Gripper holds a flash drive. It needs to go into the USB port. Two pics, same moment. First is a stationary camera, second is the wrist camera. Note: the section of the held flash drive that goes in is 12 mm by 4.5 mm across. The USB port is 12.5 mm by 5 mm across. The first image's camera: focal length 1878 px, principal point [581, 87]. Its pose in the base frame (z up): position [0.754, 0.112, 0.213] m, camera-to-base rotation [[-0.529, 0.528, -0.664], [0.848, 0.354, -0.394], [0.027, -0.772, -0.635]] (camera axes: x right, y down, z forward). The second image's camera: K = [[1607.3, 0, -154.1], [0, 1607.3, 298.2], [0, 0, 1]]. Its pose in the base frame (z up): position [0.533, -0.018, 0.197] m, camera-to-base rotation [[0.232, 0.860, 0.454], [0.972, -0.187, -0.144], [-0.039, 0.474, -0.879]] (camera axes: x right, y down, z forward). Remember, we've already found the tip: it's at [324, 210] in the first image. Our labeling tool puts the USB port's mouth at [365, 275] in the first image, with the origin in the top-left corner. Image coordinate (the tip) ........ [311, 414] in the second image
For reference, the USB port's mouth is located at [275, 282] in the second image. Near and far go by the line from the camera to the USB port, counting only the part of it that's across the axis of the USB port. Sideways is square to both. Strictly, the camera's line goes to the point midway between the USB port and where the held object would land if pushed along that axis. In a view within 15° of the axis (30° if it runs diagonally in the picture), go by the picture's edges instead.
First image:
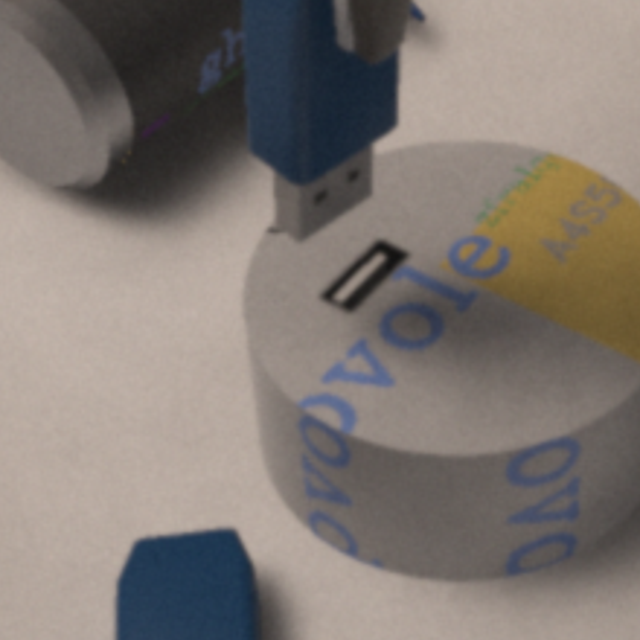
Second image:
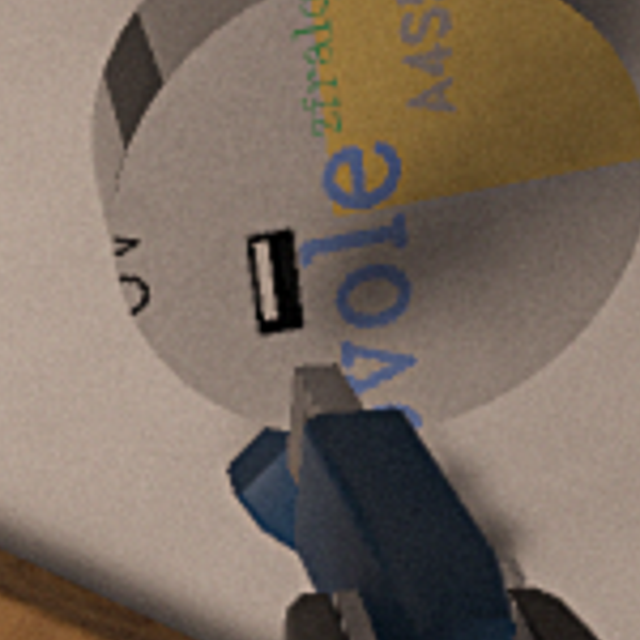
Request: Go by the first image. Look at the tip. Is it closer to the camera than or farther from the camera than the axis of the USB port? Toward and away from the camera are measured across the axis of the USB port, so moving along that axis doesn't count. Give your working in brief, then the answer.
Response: The first image: tip at [324, 210], USB port at [365, 275]
The second image: tip at [311, 414], USB port at [275, 282]
Let g be the gap along the axis, d the offset away from the first image's camera, and s the offset to the right in the first image
s ≈ -4.5 mm
In the first image it looks 8.1 mm out along the axis: 0.71 g + 0.71 d + 0.01 s = 8.1
In the second image it looks 13.8 mm out along the axis: 0.5 g - 0.77 d - 0.4 s = 13.8
Solving: g = 16.4 mm, d = -4.9 mm
Answer: Closer
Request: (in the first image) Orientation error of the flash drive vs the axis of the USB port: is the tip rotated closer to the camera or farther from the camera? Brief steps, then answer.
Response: Tip at [324, 210]
30 mm back along its center line: [323, 18]
If it were straight, that would be at [307, 11]
The difference has a component of 7.5 px closer to the camera
At about 5.48 px/mm, that's 7.5 / 5.48 = 1.4 mm
Its tail end leans asin(1.4 / 30) = 3° that way, so its tip points farther from the camera
Answer: Farther
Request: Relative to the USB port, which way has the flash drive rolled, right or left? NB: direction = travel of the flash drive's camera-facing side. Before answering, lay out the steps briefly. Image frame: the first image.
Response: Across its tip, its midline runs from [286, 235] to [360, 186]
Matched to the USB port, that would run from [292, 239] to [354, 182]
So it's rolled about 10° left
Answer: Left
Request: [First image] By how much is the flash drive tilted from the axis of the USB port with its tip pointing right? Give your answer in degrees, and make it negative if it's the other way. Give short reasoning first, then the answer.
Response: Tip at [324, 210]
30 mm back along its center line: [323, 18]
If it were straight, that would be at [307, 11]
The difference has a component of 15.7 px right
At about 9.17 px/mm, that's 15.7 / 9.17 = 1.7 mm
Its tail end leans asin(1.7 / 30) = 3° that way, so its tip points left
Answer: -3
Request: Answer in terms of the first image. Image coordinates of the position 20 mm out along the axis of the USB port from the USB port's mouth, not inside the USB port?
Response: [357, 158]
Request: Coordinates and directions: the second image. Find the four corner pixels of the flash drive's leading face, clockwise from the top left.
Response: [293, 365], [338, 362], [329, 462], [286, 466]
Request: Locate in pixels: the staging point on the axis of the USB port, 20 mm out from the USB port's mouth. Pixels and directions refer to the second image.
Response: [315, 378]
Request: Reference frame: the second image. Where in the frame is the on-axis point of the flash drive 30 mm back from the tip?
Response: [413, 599]
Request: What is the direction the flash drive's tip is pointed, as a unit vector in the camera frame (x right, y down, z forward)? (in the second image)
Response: [-0.03, -0.46, 0.89]
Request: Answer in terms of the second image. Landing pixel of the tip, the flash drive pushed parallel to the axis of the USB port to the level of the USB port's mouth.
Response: [279, 334]
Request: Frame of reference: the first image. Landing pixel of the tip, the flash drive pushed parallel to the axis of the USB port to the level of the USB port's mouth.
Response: [332, 305]
